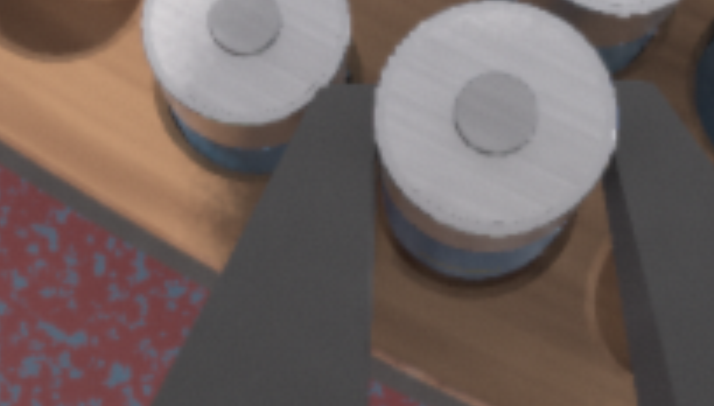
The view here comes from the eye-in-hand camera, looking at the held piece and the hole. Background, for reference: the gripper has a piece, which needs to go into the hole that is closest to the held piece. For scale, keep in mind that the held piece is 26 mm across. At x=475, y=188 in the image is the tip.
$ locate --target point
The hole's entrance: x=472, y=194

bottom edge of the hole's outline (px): x=473, y=287
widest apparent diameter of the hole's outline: 191 px
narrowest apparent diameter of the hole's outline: 184 px
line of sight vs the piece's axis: 9°
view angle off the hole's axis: 10°
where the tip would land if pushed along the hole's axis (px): x=473, y=190
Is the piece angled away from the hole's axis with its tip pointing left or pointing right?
right
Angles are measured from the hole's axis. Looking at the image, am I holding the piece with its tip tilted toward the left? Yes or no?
No
